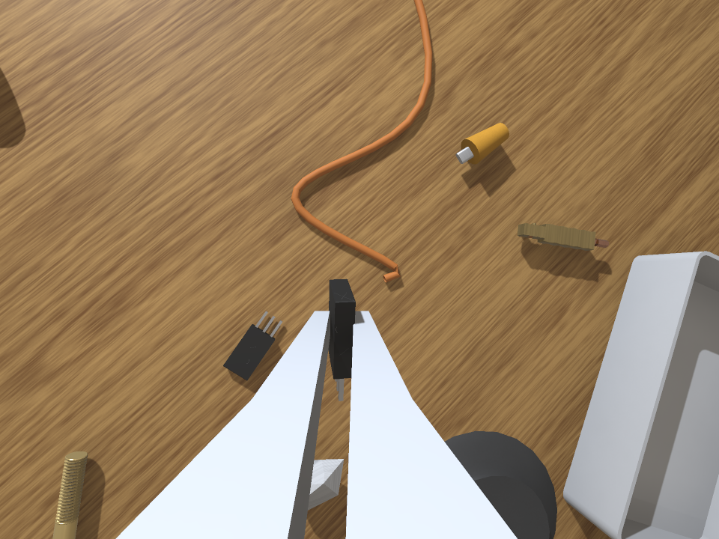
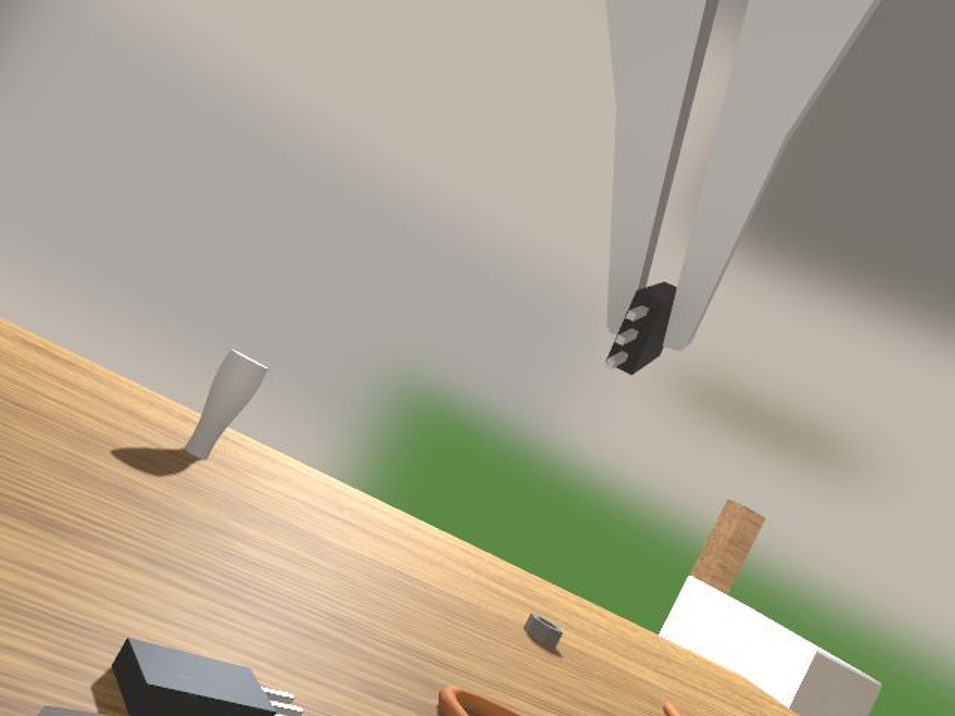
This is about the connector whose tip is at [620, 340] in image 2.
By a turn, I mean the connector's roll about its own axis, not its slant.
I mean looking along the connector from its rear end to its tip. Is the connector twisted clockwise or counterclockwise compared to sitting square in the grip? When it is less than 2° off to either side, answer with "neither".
Counterclockwise
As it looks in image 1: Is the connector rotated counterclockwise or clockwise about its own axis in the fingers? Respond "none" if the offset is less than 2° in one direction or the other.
Counterclockwise
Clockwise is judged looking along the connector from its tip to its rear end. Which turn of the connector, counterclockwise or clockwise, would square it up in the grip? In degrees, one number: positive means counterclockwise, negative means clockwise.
10
